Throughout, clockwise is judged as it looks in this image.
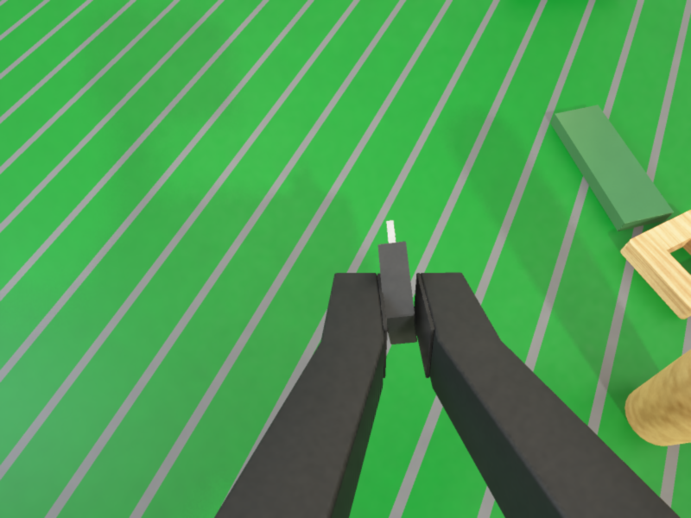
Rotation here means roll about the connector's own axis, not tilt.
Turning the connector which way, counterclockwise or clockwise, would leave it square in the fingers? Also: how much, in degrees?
9 degrees clockwise
